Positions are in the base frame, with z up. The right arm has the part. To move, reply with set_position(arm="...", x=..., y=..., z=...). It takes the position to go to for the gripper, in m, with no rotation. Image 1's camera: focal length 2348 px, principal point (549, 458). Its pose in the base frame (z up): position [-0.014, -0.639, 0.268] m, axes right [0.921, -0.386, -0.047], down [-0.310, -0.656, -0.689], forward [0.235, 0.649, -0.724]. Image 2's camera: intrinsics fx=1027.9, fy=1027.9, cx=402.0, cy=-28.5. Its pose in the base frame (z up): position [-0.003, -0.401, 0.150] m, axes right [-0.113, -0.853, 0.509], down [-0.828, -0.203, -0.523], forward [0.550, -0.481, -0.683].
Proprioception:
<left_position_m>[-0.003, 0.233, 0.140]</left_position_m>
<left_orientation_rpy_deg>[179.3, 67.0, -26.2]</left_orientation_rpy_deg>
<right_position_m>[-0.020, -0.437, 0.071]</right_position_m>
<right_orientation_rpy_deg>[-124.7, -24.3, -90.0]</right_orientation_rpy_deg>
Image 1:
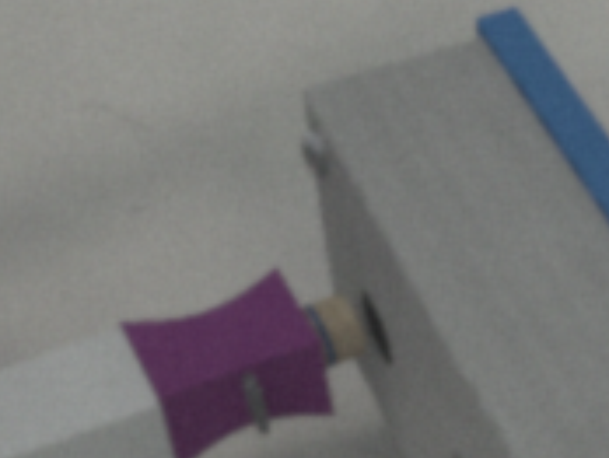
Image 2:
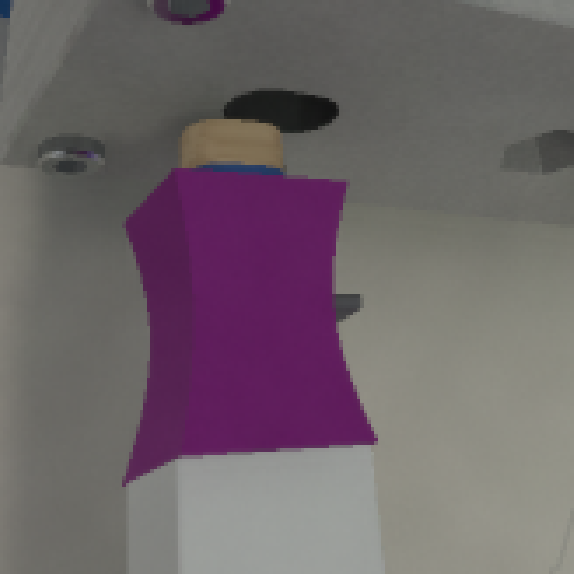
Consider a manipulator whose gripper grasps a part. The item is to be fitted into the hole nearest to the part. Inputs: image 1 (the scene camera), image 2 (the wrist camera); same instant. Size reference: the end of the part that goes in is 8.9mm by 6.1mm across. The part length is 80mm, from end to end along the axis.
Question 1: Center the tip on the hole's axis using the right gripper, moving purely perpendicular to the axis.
set_position(arm="right", x=-0.020, y=-0.441, z=0.073)
